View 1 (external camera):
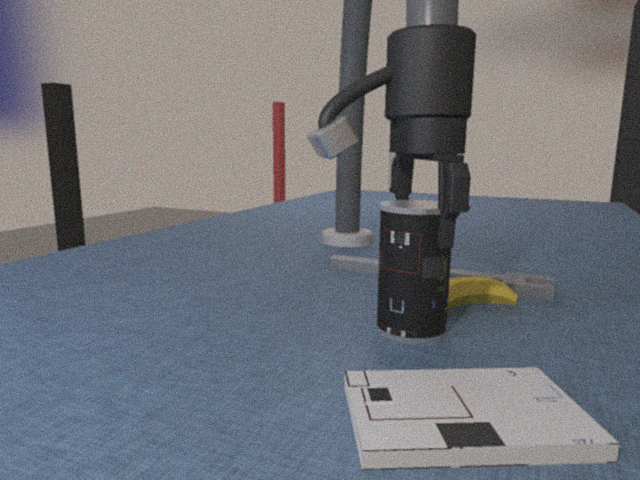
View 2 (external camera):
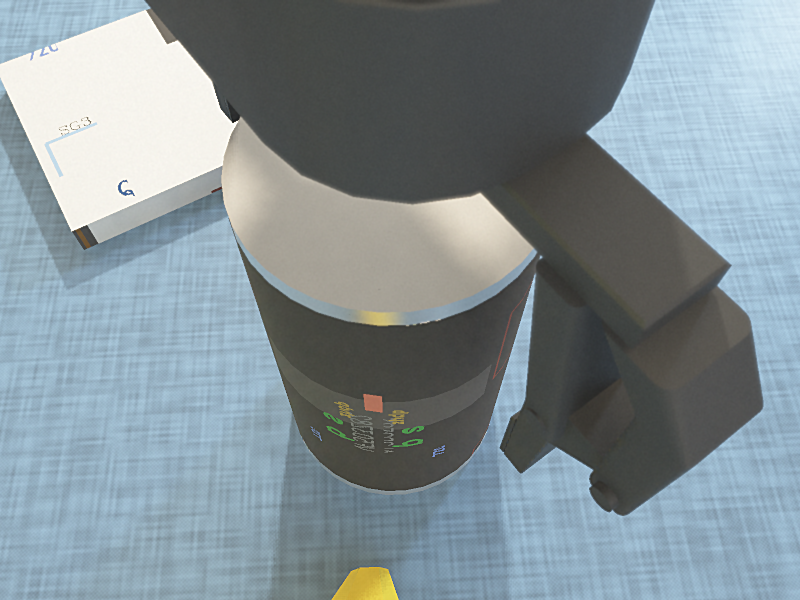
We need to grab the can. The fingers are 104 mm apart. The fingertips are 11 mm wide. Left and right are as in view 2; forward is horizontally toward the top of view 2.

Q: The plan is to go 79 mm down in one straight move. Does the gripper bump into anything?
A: Yes.
